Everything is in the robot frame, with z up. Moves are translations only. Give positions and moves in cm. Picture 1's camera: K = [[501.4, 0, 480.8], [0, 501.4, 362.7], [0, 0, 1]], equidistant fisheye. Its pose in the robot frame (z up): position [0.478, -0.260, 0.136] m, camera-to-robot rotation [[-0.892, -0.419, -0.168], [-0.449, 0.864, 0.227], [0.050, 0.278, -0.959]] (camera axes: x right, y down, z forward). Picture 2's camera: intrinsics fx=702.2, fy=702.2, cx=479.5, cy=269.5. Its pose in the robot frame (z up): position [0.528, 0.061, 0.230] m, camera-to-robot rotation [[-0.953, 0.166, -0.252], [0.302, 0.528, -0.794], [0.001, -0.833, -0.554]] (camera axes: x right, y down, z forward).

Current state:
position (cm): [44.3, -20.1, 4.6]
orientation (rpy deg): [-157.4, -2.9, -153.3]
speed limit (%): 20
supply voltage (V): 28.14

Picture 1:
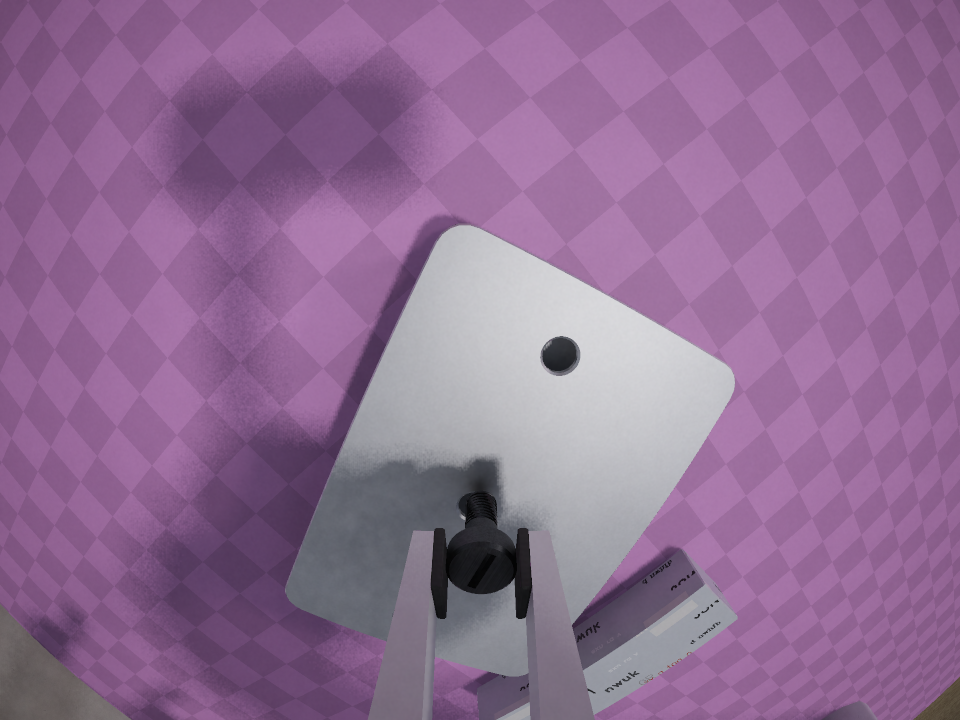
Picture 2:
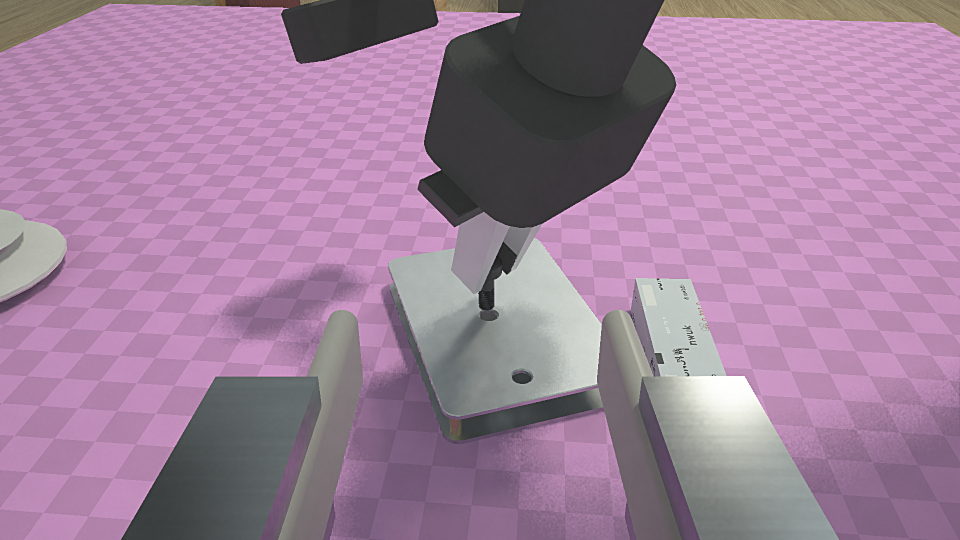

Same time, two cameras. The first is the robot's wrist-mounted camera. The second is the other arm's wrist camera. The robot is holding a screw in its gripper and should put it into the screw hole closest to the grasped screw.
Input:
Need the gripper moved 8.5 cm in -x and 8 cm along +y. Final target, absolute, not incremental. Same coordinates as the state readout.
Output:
[35.8, -12.1, 4.6]
